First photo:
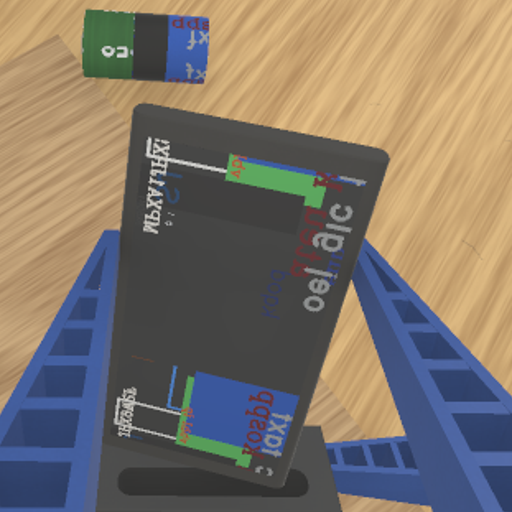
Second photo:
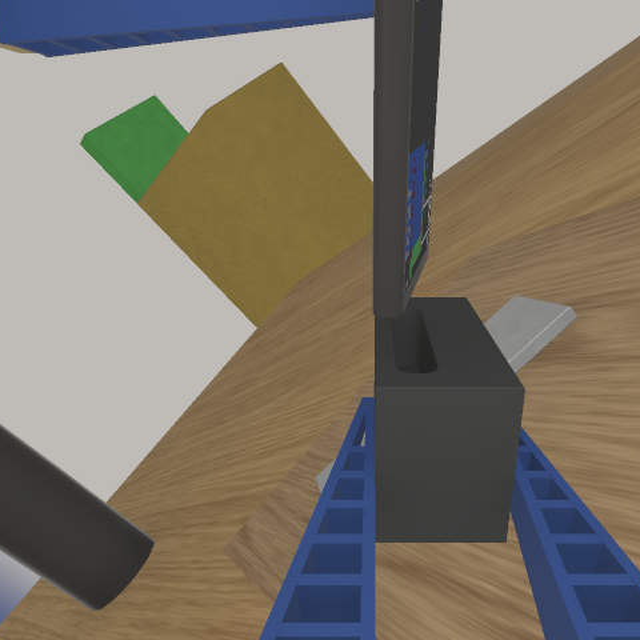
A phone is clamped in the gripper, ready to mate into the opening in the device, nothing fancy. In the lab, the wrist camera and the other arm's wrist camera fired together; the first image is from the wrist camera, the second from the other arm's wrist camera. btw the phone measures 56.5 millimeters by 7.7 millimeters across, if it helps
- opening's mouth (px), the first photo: (212,481)
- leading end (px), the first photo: (190,456)
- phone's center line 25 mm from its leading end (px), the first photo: (203,396)
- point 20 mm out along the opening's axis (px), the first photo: (216,437)
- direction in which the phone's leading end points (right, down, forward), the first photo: [-0.12, 0.85, 0.52]
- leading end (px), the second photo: (403,282)
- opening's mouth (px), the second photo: (410,335)
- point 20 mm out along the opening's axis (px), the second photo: (412,265)
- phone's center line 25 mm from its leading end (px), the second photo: (407,191)
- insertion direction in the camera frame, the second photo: [0.00, 0.91, 0.41]
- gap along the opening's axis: 14 mm
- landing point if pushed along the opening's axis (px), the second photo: (402,328)
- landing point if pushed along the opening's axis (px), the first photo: (189,486)

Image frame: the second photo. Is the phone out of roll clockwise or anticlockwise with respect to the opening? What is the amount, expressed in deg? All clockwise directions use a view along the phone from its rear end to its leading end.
12 degrees clockwise

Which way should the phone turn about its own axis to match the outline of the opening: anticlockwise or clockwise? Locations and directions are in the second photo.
anticlockwise

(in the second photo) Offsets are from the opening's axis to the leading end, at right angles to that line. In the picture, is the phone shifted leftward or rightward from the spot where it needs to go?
It's shifted leftward.

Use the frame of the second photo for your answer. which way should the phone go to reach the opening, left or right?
right

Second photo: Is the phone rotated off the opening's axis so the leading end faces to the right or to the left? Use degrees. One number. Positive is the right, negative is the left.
-1

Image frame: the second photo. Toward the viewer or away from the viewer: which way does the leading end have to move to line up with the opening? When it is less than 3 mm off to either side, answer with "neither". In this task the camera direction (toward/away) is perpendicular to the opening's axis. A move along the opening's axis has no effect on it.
toward

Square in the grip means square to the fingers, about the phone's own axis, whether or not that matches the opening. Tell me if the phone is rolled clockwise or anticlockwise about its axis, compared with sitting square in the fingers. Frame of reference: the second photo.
clockwise

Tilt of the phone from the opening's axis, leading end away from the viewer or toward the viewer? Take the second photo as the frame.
away

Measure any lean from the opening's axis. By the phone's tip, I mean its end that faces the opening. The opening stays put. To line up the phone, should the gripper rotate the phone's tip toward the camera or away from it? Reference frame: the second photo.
Rotate the tip 6° toward the camera.
